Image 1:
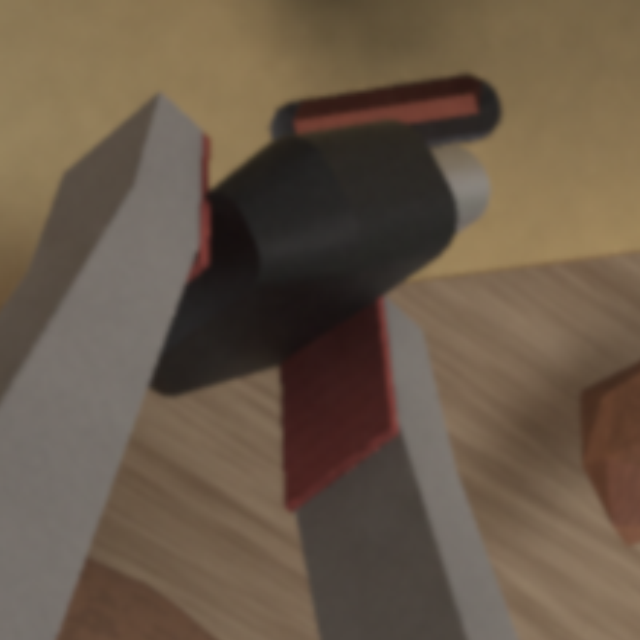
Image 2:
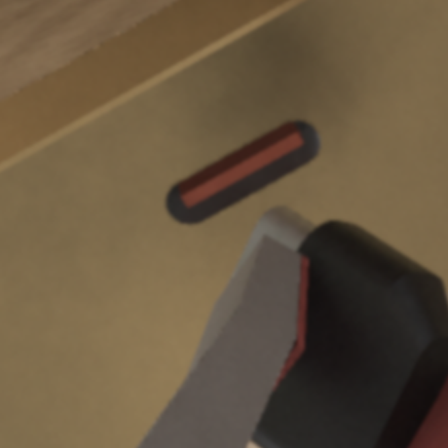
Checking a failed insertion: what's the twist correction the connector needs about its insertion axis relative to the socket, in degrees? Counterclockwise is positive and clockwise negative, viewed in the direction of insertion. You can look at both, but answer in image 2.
-29°
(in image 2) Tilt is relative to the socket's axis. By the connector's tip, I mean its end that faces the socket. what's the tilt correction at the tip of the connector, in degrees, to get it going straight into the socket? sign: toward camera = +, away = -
-14°
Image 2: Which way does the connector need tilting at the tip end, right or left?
Right
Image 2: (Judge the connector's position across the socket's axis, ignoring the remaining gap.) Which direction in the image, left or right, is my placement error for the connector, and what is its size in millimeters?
Left, 3.5 mm
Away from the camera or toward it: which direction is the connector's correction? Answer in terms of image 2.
Toward the camera.
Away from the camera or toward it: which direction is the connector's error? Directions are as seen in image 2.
Away from the camera.
